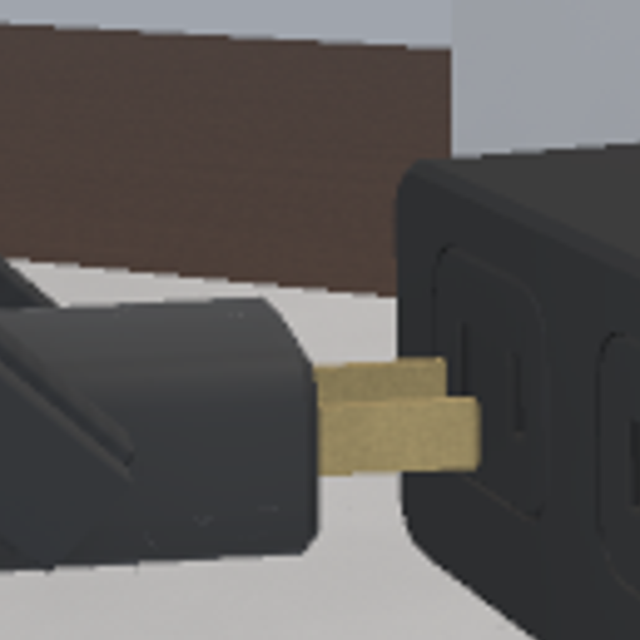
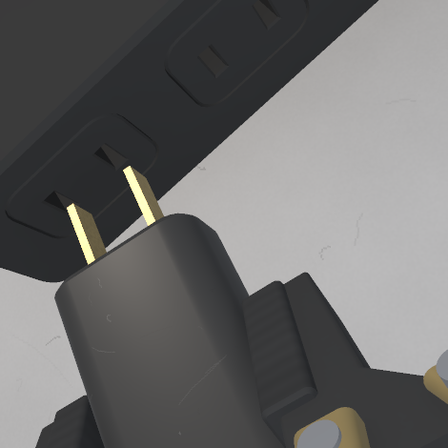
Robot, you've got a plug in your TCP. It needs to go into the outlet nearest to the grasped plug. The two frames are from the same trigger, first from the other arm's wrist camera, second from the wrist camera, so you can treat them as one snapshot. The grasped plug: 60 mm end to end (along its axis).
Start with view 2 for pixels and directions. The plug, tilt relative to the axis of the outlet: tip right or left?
Right
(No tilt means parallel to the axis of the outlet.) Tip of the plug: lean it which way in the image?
Left
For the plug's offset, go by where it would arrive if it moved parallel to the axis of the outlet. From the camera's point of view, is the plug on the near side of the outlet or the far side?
The far side.
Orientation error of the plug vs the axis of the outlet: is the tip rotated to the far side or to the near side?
Near side
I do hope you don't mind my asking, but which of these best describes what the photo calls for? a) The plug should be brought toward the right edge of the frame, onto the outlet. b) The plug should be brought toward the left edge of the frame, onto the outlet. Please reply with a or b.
b
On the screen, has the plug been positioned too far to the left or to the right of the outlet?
It has been positioned too far to the right.
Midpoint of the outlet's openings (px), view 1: (488, 380)
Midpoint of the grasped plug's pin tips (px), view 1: (461, 411)
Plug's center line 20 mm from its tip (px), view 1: (247, 423)
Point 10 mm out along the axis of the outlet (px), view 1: (386, 390)
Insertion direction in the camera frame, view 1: [0.97, -0.06, 0.25]
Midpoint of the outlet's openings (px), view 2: (85, 180)
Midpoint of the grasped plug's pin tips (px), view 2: (106, 191)
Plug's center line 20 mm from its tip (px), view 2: (145, 283)
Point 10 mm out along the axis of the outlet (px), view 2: (110, 218)
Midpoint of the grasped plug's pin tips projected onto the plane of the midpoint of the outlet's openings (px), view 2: (98, 179)
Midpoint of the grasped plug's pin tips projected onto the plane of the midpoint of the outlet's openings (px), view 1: (494, 408)
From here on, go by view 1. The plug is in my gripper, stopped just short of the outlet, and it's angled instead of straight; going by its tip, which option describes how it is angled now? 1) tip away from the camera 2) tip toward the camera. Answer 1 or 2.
2
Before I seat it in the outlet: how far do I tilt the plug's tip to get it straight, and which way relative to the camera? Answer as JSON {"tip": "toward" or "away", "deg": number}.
{"tip": "away", "deg": 9}
